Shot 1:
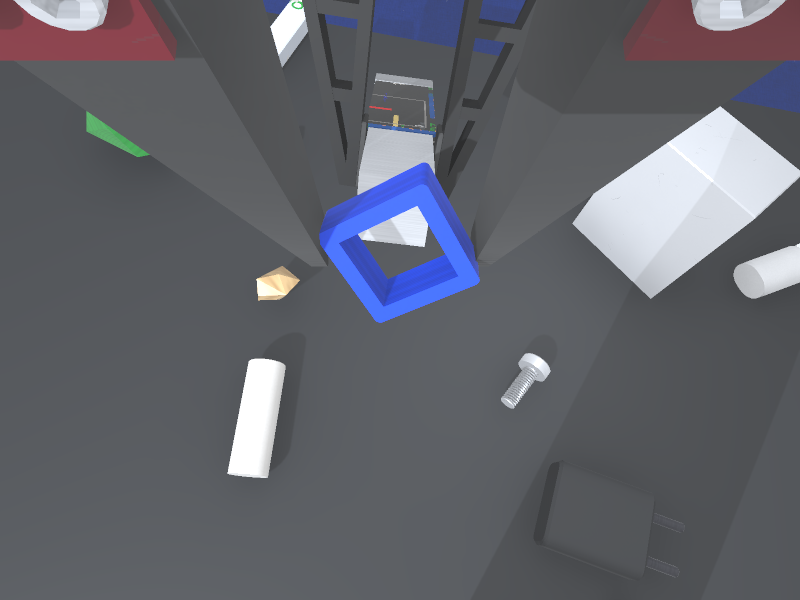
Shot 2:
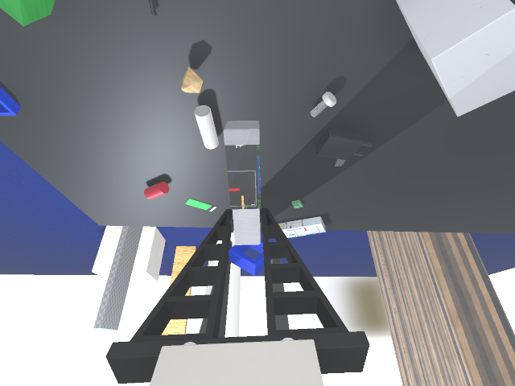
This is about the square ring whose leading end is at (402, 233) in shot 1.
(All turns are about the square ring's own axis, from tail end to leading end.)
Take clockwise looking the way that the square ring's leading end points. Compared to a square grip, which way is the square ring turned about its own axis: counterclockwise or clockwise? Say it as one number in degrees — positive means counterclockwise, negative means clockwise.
29
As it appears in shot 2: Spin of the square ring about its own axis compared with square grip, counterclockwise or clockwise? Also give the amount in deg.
29 deg clockwise
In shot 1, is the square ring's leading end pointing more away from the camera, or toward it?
Away
